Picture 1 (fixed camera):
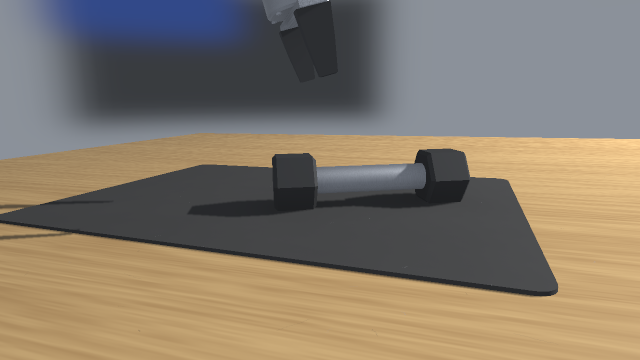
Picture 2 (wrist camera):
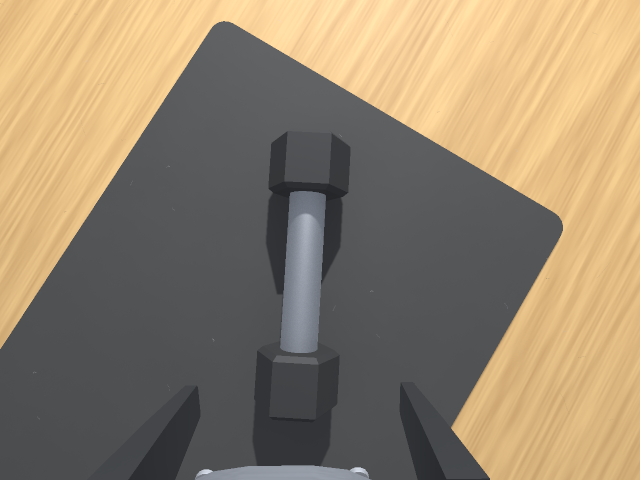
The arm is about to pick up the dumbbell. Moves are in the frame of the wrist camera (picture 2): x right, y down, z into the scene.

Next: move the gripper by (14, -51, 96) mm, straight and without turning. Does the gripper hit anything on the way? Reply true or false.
false
